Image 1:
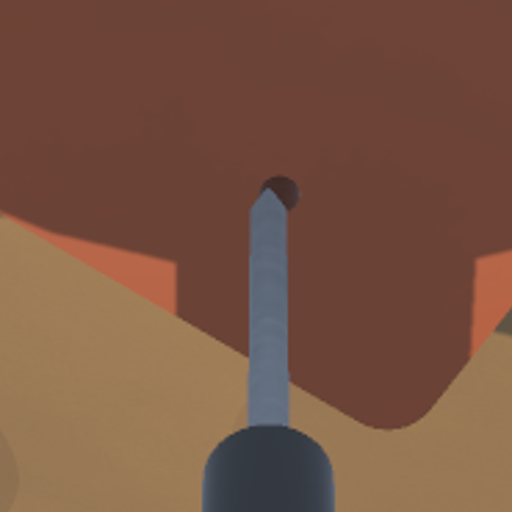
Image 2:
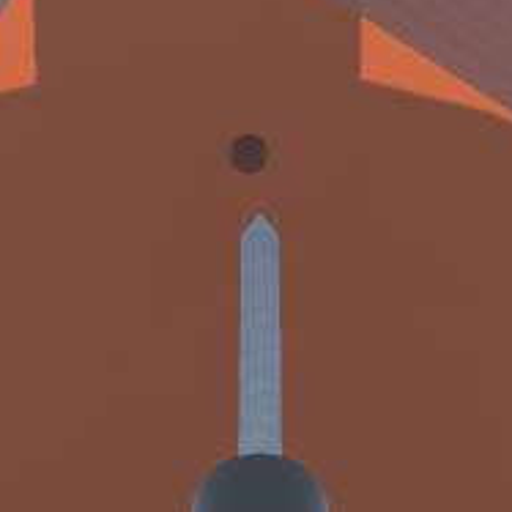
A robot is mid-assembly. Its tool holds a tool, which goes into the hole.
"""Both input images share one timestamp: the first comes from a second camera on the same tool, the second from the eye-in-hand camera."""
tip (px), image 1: [268, 190]
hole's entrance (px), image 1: [279, 194]
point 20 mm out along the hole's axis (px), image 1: [280, 363]
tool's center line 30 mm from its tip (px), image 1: [268, 466]
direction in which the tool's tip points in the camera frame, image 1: [0.00, -0.57, 0.82]
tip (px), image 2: [260, 216]
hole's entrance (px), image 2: [248, 154]
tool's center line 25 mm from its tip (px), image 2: [260, 443]
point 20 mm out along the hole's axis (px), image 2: [247, 320]
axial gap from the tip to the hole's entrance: 3.7 mm
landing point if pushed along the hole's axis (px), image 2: [260, 188]
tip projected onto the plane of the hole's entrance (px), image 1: [268, 162]

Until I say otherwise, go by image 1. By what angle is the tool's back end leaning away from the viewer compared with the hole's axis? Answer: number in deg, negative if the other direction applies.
0

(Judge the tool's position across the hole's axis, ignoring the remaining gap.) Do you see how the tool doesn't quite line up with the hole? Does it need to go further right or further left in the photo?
It needs to go further right.

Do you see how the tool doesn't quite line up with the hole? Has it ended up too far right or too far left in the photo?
It's ended up too far left.

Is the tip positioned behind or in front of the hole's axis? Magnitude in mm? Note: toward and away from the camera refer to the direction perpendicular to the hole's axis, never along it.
in front, 2.0 mm
